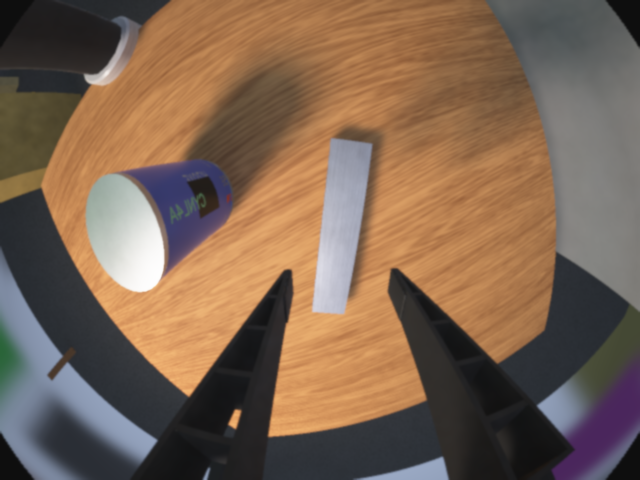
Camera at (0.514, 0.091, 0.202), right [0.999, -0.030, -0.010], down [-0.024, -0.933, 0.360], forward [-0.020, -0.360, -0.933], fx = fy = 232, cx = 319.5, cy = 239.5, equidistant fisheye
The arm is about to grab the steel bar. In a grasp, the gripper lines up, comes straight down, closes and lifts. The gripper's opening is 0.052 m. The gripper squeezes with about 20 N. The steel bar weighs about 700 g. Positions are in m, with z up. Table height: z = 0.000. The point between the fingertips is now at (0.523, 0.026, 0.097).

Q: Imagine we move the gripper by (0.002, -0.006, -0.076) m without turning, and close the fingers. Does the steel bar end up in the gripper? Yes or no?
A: No

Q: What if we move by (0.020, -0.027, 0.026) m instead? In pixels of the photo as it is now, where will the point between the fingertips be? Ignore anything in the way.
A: (383, 349)

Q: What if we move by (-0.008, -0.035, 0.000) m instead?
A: (327, 329)
